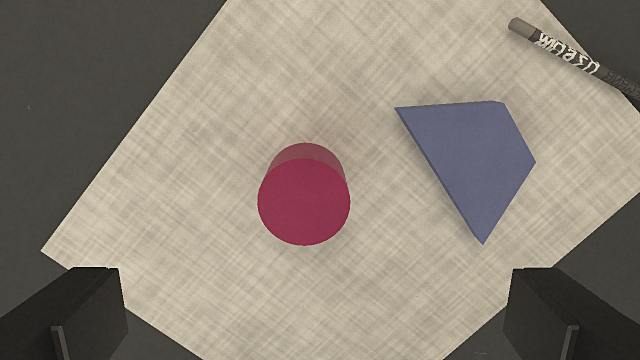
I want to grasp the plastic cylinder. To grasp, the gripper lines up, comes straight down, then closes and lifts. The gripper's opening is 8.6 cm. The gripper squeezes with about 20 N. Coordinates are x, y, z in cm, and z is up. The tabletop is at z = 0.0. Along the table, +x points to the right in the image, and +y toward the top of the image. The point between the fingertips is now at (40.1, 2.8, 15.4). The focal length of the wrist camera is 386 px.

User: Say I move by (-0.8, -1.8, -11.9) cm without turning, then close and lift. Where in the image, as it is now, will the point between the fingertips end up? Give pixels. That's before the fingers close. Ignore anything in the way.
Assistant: (302, 197)

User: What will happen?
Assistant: It's held firmly, and lifts cleanly.

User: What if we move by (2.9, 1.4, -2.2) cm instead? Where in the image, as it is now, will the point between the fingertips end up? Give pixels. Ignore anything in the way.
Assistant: (422, 207)

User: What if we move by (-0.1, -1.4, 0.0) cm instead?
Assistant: (312, 350)
